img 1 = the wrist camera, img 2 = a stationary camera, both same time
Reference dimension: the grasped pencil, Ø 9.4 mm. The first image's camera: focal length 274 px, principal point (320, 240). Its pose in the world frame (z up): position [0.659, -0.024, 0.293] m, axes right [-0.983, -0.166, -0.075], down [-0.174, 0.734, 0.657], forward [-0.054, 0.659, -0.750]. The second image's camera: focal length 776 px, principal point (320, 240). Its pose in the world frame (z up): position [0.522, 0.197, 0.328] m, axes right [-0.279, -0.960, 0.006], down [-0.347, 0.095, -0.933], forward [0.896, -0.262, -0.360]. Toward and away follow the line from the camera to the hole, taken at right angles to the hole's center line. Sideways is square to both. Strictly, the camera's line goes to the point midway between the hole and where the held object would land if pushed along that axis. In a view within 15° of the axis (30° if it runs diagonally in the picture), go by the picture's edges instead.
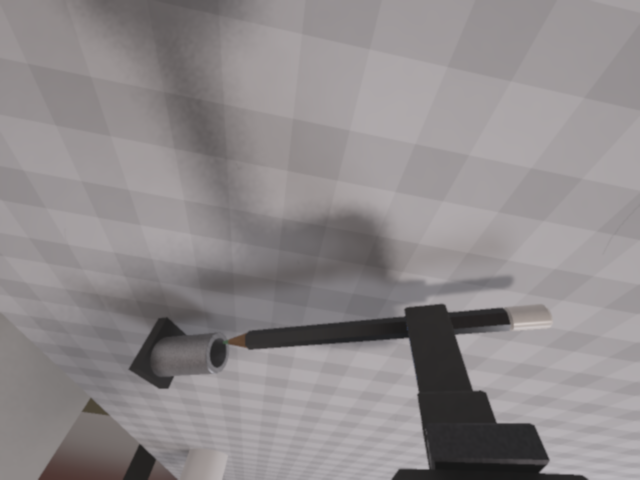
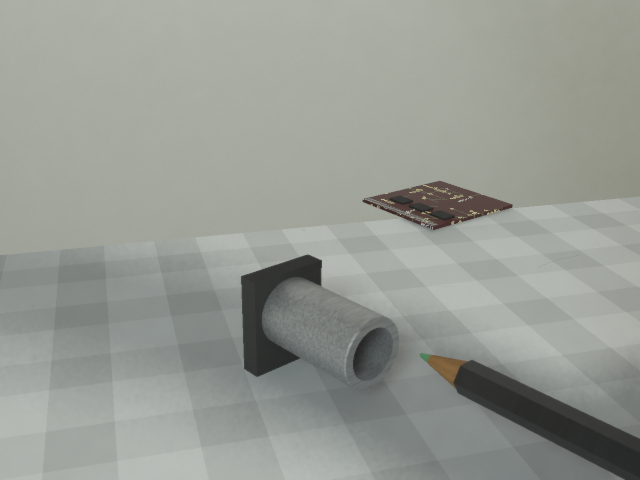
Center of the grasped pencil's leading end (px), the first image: (223, 342)
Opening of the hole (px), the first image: (218, 352)
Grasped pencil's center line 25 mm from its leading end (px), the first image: (266, 338)
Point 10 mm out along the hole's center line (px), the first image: (234, 351)
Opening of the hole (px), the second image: (373, 354)
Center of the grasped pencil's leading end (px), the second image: (420, 354)
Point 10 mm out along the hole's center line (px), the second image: (400, 368)
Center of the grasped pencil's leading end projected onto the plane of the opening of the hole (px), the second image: (397, 343)
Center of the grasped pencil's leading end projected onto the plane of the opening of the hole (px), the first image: (209, 343)
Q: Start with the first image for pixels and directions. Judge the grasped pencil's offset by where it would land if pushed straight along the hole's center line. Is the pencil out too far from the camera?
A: No
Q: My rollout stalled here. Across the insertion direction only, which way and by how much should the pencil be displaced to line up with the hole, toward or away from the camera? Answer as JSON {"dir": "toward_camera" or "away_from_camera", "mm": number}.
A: {"dir": "away_from_camera", "mm": 8.3}
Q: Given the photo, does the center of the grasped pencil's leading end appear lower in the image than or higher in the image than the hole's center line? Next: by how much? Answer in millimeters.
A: Higher, 5.0 mm
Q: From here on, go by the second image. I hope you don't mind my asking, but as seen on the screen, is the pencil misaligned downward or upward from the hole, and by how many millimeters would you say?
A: Upward, 5.7 mm
